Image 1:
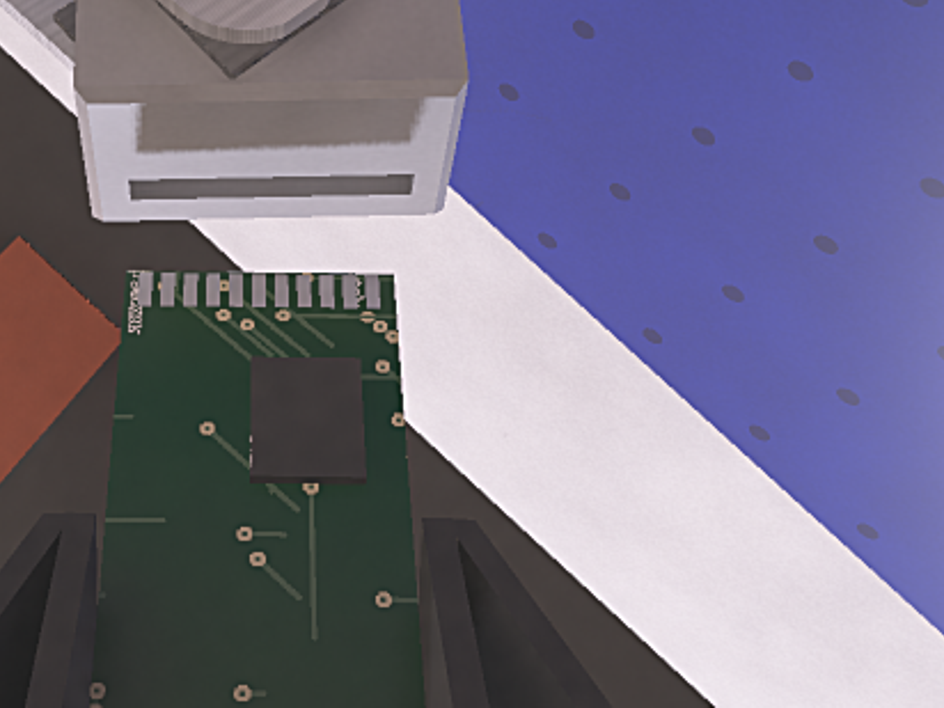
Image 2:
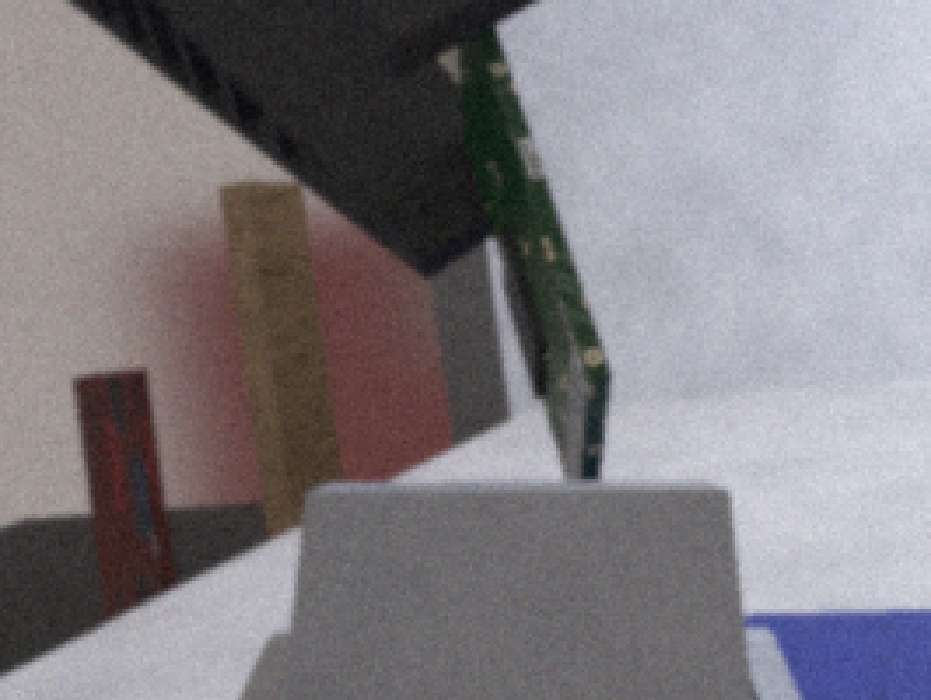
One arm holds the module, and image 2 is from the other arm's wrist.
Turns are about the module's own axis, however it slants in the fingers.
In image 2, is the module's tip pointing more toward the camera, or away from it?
Toward
